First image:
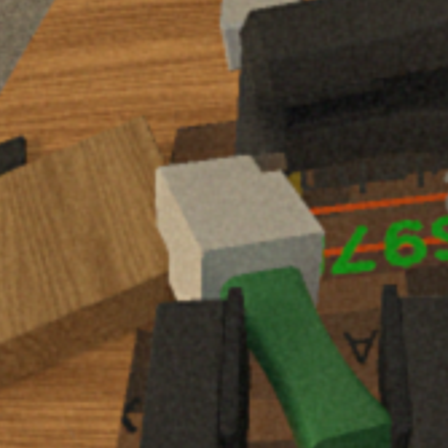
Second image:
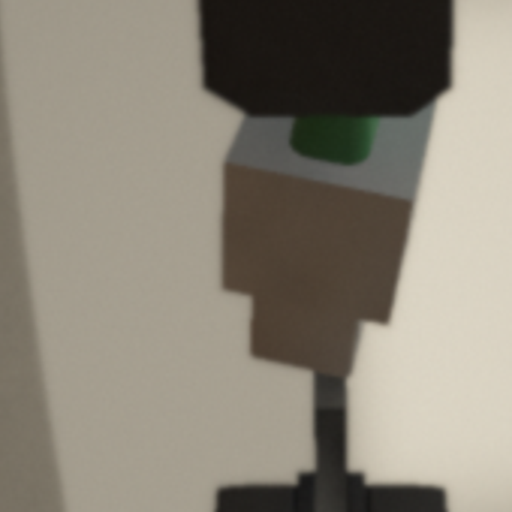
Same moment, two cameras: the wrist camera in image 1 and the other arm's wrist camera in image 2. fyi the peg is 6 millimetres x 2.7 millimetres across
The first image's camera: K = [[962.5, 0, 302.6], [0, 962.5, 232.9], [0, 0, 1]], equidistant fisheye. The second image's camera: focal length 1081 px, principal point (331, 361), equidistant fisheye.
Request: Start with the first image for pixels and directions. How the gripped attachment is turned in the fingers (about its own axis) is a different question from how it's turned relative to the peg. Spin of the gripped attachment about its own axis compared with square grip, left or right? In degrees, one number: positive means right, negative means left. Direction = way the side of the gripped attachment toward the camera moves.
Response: +5.7
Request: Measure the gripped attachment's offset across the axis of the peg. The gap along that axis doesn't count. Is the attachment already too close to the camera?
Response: No
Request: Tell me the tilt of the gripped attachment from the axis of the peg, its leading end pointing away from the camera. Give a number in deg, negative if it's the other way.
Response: +9.6
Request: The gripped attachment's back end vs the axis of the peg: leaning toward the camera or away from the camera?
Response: toward
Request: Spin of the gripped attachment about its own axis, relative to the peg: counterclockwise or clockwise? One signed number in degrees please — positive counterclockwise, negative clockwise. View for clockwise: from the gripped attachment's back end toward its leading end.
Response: -12.5
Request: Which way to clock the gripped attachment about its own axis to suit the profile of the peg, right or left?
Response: left
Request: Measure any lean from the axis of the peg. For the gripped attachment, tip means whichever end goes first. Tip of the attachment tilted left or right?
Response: Left
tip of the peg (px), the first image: (260, 163)
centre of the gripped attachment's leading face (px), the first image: (203, 190)
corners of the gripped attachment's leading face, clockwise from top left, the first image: (155, 166), (251, 153), (248, 213), (155, 227)
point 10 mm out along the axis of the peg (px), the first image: (259, 219)
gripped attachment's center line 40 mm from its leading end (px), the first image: (334, 418)
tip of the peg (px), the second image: (330, 387)
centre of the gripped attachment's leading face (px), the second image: (314, 317)
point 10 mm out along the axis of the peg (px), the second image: (329, 272)
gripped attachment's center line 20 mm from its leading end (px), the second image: (336, 130)
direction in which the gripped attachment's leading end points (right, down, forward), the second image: [-0.09, 0.62, 0.78]
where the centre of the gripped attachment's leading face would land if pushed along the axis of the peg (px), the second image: (315, 344)
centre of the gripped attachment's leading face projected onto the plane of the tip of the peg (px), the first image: (204, 176)
